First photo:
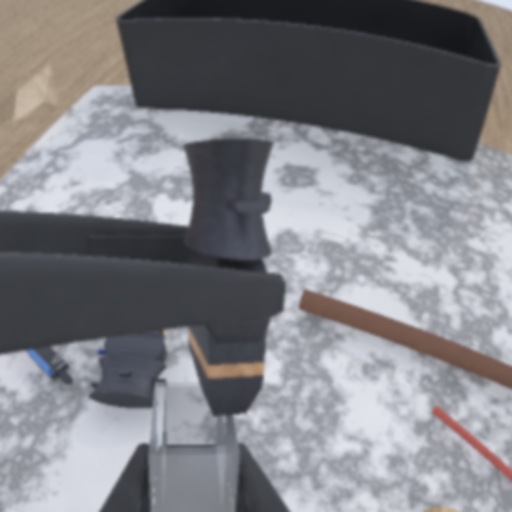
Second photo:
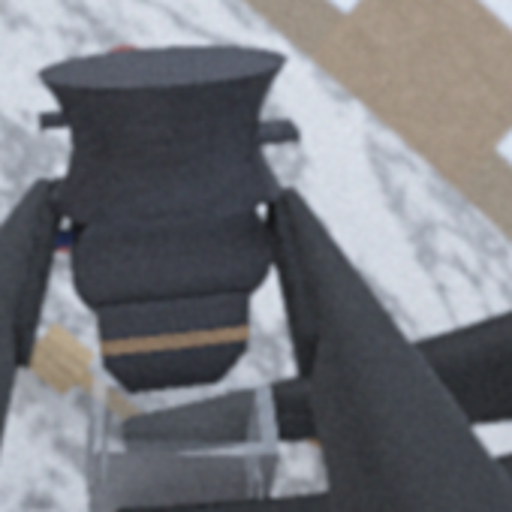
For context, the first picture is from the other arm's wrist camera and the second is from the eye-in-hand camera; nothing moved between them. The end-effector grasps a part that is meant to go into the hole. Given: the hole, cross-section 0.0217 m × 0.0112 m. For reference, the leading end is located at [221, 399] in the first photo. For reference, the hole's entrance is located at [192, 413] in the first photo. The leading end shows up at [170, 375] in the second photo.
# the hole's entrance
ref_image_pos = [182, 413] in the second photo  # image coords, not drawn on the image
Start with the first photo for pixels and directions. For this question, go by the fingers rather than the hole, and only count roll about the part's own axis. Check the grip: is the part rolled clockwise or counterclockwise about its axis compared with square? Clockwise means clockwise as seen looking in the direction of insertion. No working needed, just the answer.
Counterclockwise

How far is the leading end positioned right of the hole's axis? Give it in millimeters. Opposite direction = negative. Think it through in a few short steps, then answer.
Leading end at [221, 399], hole at [192, 413]
Gap along the axis ≈ 2.1 mm
Pushed straight in, it lands at [221, 409]
Its miss has a component of 28.7 px right
Scale that way ≈ 5.14 px/mm
Offset = 28.7 / 5.14 = 5.6 mm
=> 5.6

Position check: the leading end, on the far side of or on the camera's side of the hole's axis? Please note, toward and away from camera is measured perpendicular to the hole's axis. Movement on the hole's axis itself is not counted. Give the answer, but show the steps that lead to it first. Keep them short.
The first photo: leading end at [221, 399], hole at [192, 413]
The second photo: leading end at [170, 375], hole at [182, 413]
Let g be the gap along the axis, d the offset away from the first photo's camera, and s the offset to the right in the first photo
s ≈ 5.6 mm
In the first photo it looks 2.8 mm out along the axis: 0.85 g + 0.52 d - 0.02 s = 2.8
In the second photo it looks -2.1 mm across the axis (right is positive): -1.0 d - 0.01 s = -2.1
Solving: g = 2.2 mm, d = 2.0 mm
=> Far side

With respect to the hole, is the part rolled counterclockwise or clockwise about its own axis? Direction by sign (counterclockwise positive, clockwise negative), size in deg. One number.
8

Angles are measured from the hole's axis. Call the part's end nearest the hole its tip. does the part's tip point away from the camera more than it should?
no

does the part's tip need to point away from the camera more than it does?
yes
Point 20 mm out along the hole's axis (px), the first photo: [193, 315]
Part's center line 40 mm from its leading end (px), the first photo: [225, 186]
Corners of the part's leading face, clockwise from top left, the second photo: [124, 366], [210, 357], [219, 384], [128, 394]
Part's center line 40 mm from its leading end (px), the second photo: [165, 121]
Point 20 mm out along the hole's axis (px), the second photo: [191, 300]
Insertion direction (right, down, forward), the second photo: [-0.03, 0.91, 0.41]
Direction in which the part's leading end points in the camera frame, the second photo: [0.04, 0.91, 0.41]
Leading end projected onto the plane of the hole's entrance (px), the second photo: [170, 386]
